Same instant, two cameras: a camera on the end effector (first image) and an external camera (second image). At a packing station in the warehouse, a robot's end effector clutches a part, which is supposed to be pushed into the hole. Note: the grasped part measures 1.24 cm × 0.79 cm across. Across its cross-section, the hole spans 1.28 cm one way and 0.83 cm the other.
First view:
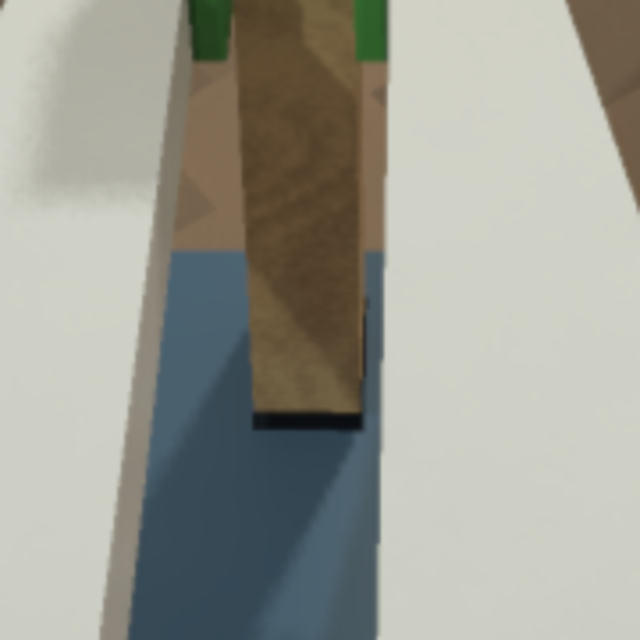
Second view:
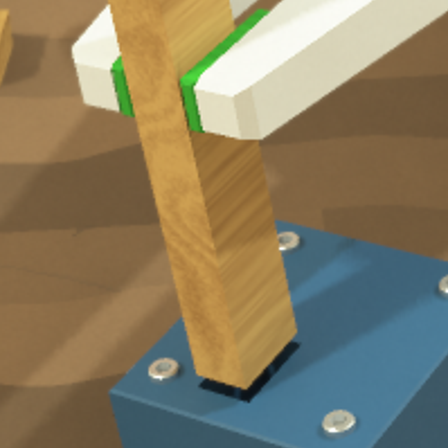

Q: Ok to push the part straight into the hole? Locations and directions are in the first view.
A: Yes. It's lined up and straight, so guide it straight in.
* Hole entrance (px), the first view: (311, 361)
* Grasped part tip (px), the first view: (310, 344)
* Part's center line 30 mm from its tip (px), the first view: (302, 53)
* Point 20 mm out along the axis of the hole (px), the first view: (304, 176)
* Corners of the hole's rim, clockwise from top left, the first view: (261, 296), (367, 296), (363, 431), (252, 430)
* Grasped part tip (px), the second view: (247, 353)
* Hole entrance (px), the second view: (249, 365)
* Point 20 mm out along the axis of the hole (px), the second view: (223, 243)
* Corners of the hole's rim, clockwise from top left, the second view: (250, 329), (301, 344), (249, 402), (197, 387)
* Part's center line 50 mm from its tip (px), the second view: (175, 27)
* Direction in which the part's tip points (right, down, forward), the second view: [0.16, 0.85, 0.51]
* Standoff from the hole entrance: 2 mm
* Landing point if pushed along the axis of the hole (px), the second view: (249, 365)
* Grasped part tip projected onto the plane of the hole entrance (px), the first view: (311, 361)
